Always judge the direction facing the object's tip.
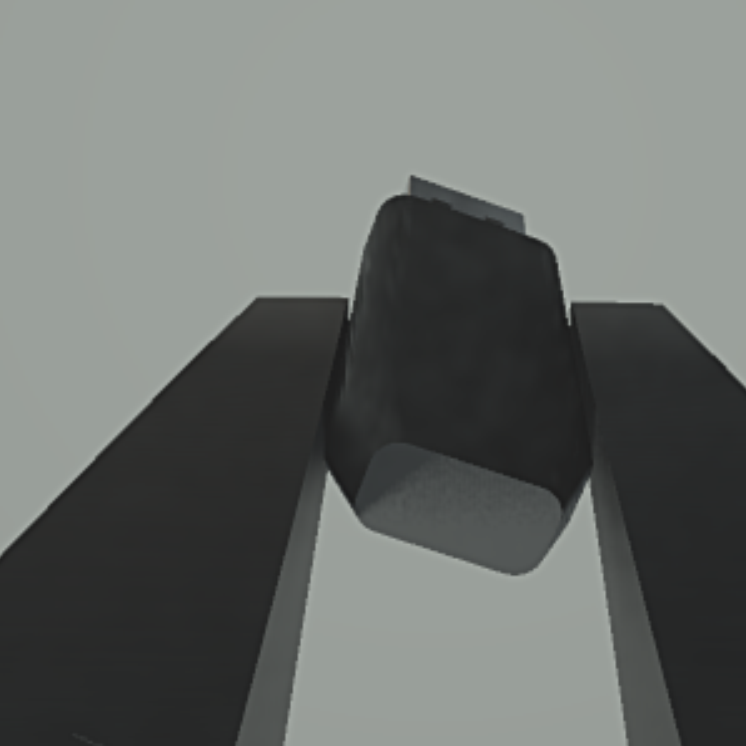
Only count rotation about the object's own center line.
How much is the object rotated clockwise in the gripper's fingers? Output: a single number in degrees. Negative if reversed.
-19.2

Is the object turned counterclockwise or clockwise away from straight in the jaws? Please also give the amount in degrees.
Counterclockwise, 19.2 deg
